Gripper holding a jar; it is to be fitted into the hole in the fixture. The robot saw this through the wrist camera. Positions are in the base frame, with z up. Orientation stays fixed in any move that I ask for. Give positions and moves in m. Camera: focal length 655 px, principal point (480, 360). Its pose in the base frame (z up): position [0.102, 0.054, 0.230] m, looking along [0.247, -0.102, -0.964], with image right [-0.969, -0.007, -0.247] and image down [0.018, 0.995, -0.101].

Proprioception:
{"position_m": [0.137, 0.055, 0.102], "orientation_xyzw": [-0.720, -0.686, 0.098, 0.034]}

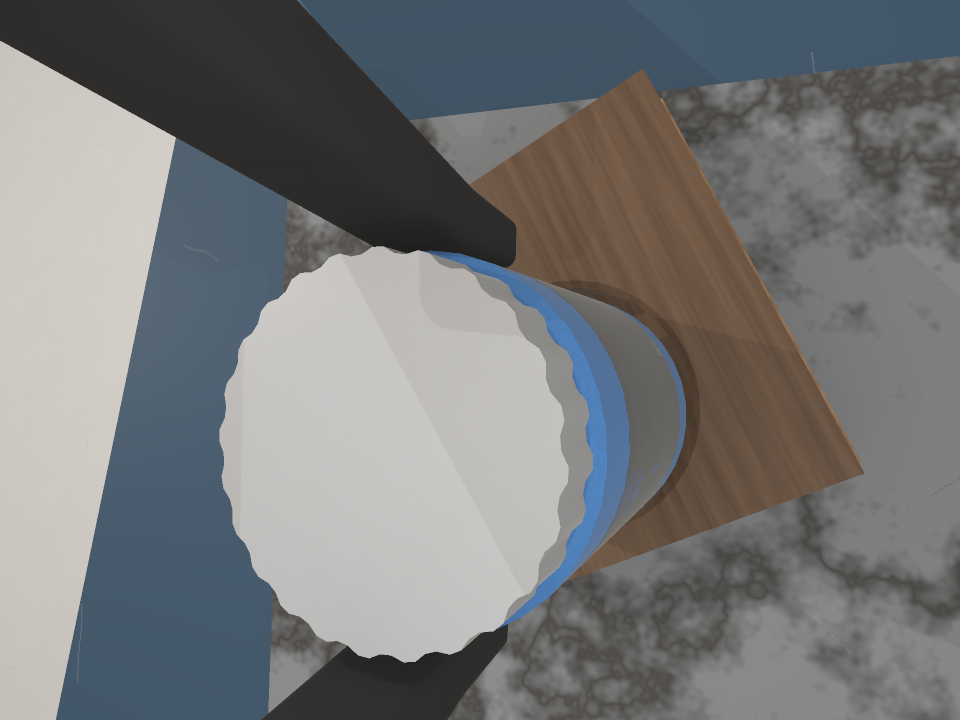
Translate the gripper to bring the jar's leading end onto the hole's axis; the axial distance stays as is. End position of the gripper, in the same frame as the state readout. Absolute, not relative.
[0.139, 0.054, 0.102]
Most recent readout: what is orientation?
[-0.720, -0.686, 0.098, 0.034]
